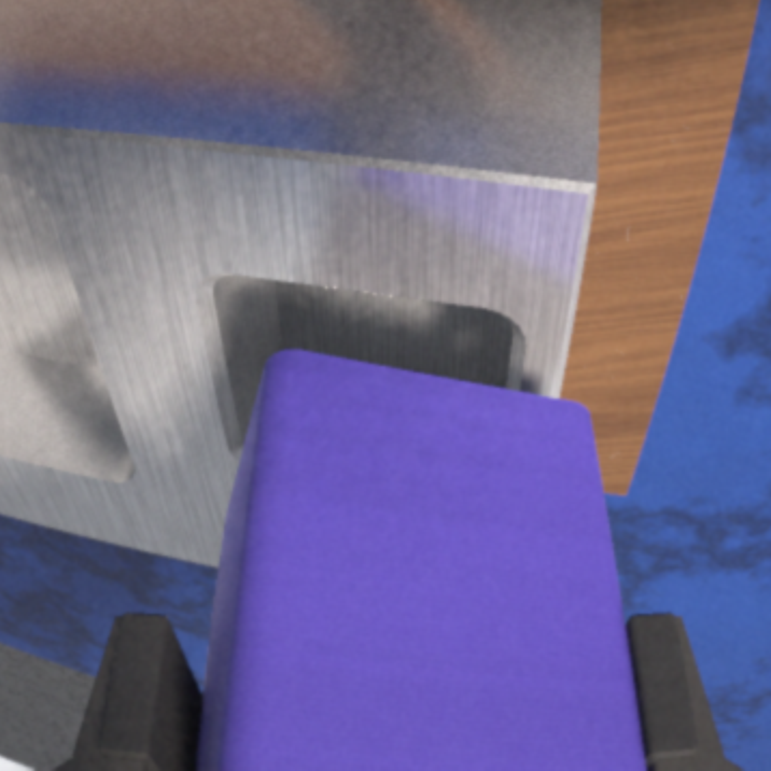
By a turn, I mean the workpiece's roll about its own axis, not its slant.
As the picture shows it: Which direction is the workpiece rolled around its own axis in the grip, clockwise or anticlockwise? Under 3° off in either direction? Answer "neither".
clockwise
